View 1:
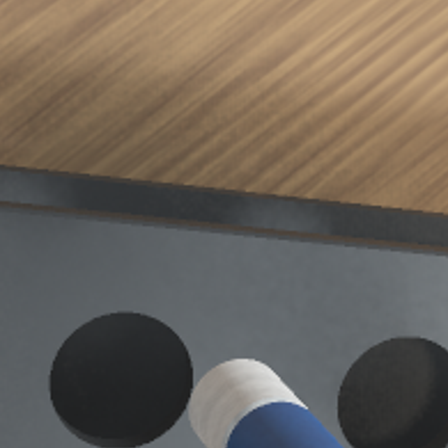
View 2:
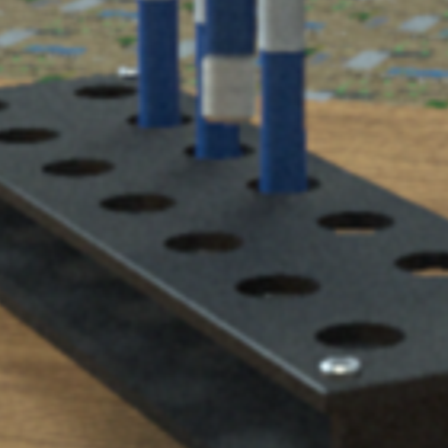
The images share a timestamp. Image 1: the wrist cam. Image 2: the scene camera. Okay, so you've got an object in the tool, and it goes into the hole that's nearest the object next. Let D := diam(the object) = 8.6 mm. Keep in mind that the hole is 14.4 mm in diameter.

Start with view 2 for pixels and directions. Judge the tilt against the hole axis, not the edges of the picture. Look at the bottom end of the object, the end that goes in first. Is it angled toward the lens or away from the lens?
toward

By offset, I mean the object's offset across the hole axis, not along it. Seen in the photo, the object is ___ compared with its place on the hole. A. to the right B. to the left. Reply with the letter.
B

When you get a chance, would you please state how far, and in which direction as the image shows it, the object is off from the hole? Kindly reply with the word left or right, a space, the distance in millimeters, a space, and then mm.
left 7.7 mm

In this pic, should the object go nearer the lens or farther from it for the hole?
Nearer

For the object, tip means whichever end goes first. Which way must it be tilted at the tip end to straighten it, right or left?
right

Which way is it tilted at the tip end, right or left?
left

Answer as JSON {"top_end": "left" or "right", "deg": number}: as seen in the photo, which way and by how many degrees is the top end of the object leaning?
{"top_end": "right", "deg": 2}
